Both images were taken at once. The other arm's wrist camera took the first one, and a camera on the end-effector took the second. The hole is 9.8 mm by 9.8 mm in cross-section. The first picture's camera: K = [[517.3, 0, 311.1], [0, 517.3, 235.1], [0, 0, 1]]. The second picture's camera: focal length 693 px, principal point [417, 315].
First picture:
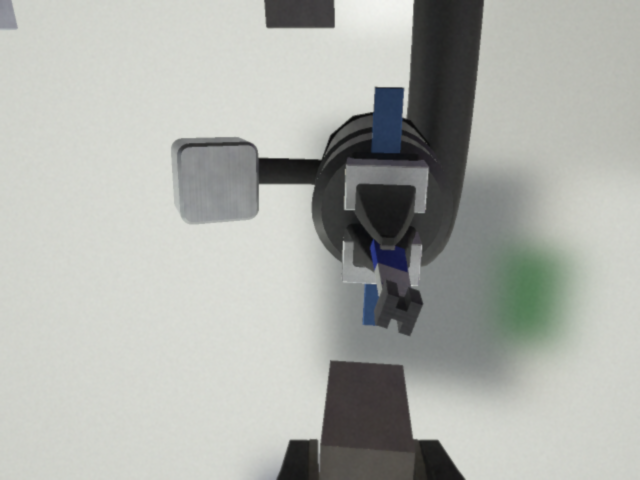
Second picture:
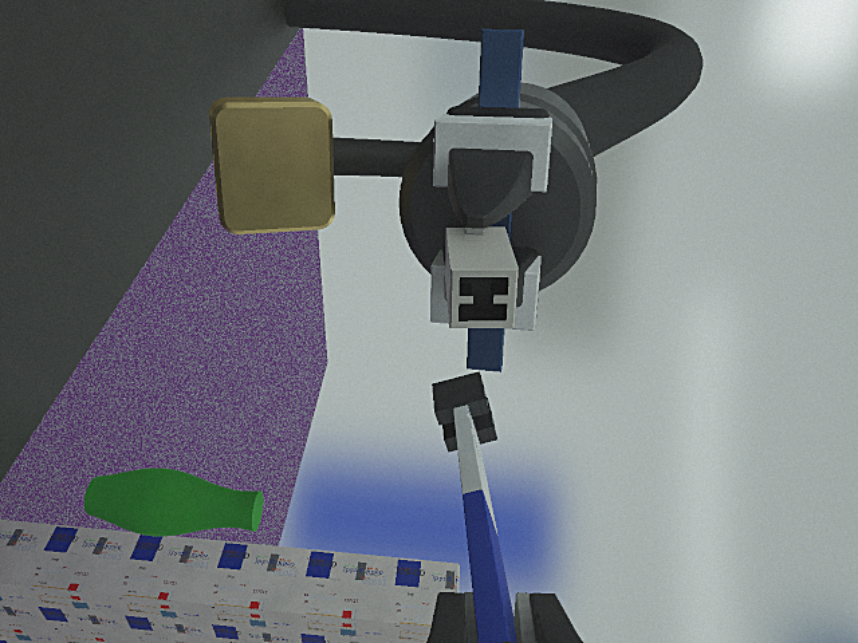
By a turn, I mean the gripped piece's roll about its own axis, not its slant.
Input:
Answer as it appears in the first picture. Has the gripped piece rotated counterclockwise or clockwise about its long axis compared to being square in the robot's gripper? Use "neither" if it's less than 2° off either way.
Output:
Clockwise
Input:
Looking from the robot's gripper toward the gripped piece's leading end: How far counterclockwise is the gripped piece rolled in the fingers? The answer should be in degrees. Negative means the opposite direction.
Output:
+16
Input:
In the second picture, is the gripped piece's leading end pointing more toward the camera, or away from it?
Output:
Away
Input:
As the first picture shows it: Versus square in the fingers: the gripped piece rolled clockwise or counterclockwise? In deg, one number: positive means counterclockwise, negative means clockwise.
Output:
-16
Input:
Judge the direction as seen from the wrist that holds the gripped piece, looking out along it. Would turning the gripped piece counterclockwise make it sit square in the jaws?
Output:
No
